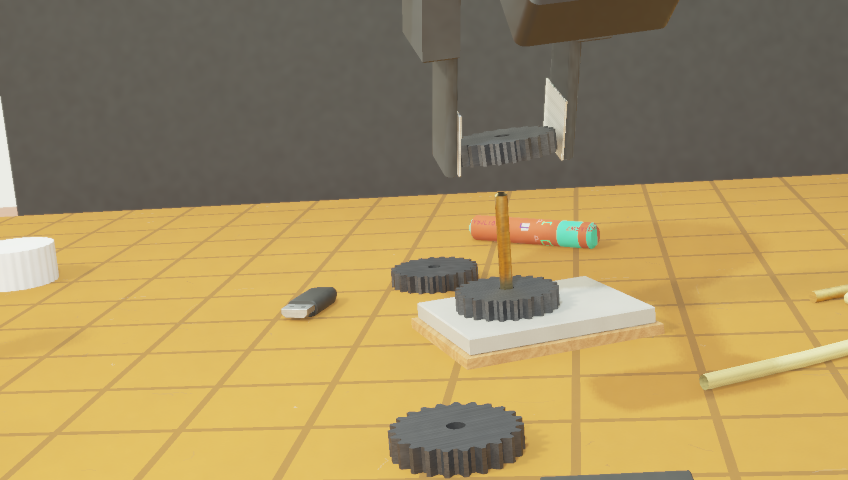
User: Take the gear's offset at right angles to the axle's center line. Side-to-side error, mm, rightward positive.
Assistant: 3 mm
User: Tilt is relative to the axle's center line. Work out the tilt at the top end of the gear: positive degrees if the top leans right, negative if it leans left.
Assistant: -4°
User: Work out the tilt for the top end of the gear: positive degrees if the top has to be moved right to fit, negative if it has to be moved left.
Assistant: +4°
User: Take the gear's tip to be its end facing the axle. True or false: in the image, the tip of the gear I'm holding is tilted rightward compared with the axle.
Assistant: True
